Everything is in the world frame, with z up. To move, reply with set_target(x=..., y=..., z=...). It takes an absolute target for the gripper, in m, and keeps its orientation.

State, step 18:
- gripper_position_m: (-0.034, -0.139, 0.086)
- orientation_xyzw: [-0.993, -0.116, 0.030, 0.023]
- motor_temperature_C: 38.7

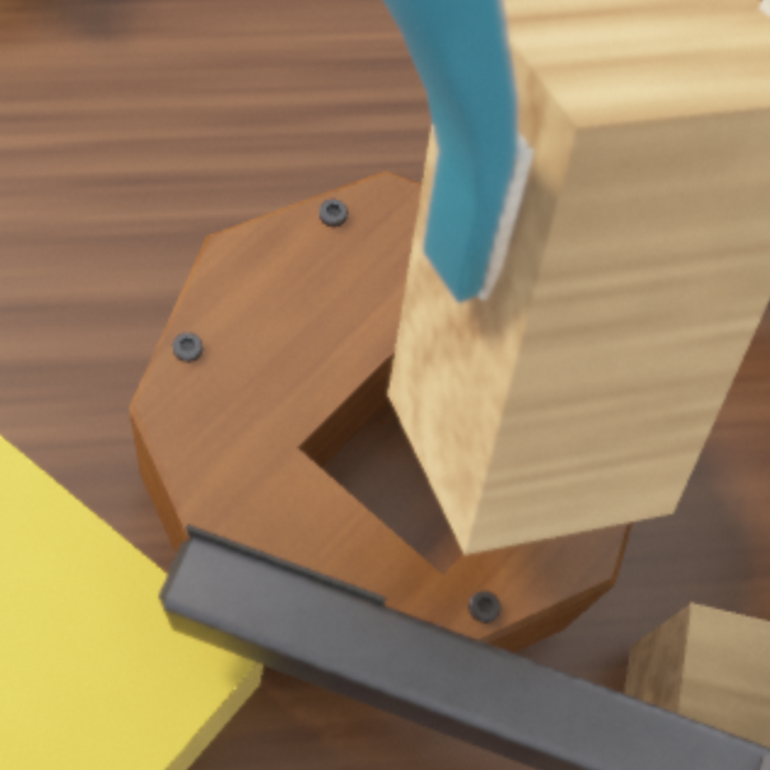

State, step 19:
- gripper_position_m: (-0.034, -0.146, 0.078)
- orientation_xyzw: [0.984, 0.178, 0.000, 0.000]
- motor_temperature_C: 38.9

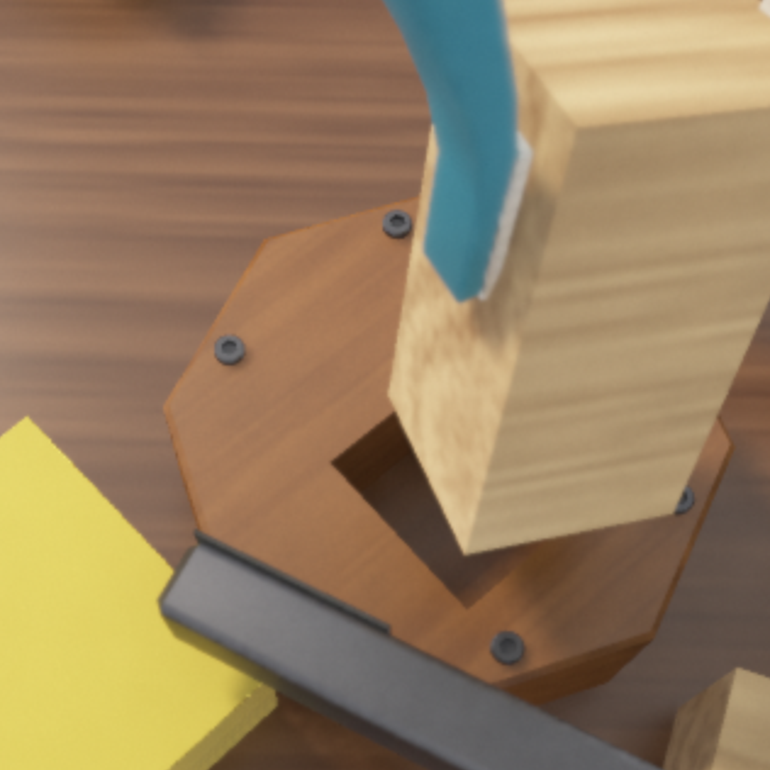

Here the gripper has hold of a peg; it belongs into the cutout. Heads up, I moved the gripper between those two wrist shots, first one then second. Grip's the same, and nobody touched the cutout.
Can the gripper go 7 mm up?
set_target(x=-0.034, y=-0.146, z=0.085)
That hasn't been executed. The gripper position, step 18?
(-0.034, -0.139, 0.086)
